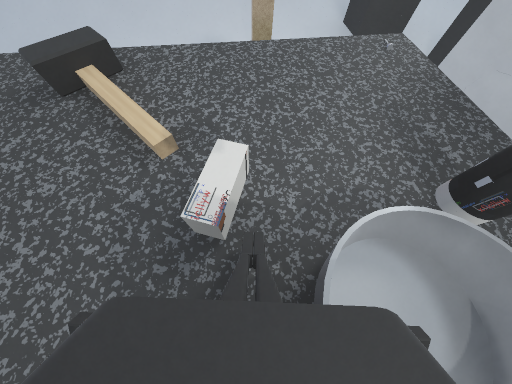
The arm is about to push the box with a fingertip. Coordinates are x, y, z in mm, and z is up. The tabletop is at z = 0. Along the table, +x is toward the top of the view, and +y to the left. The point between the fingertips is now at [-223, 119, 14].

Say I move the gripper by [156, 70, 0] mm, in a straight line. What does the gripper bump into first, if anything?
The box
